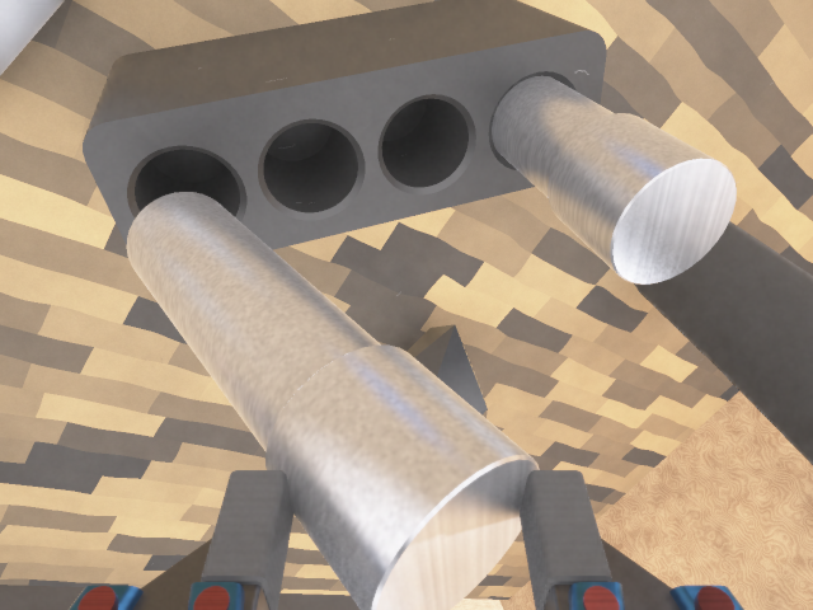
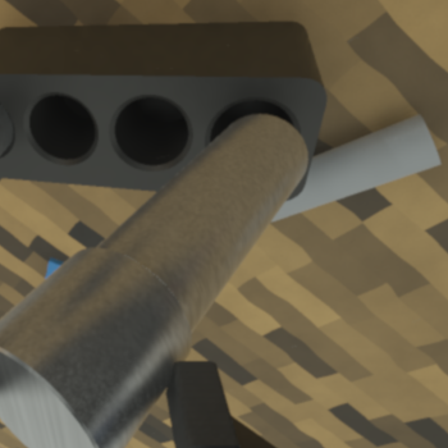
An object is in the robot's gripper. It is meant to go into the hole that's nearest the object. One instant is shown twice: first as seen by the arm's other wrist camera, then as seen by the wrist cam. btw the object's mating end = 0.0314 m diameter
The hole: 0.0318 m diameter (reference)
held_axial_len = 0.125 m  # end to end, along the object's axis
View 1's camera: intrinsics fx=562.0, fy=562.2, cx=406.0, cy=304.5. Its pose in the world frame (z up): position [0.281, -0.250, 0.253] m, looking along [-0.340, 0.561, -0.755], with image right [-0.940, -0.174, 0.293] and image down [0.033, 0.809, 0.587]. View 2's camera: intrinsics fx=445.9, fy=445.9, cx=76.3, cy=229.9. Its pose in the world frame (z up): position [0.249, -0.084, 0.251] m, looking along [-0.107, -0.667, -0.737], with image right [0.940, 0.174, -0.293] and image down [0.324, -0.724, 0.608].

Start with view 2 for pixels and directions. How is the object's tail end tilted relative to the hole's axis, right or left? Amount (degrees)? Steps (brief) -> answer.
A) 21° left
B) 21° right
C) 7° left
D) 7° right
Tip at (263, 154)
50 mm back along its center line: (200, 223)
If it were straight, that would be at (265, 240)
The difference has a component of 64.8 px left
At about 3.67 px/mm, that's 64.8 / 3.67 = 17.7 mm
Its tail end leans asin(17.7 / 50) = 21° that way, so its tip points right
So: A
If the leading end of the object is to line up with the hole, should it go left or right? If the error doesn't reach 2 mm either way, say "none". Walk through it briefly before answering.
Tip at (263, 154), hole at (251, 140)
Gap along the axis ≈ 17.7 mm
Pushed straight in, it lands at (262, 132)
Its miss has a component of 11.4 px right
Scale that way ≈ 2.73 px/mm
Offset = 11.4 / 2.73 = 4.2 mm
So: left
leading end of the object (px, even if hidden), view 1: (180, 239)
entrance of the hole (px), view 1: (189, 199)
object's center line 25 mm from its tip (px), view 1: (214, 276)
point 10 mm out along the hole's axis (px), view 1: (189, 214)
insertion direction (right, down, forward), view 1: [-0.29, -0.59, 0.75]
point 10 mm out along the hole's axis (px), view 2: (250, 152)
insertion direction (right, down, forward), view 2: [0.29, -0.61, 0.74]
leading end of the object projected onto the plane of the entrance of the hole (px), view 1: (181, 212)
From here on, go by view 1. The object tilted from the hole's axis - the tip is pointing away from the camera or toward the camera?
away
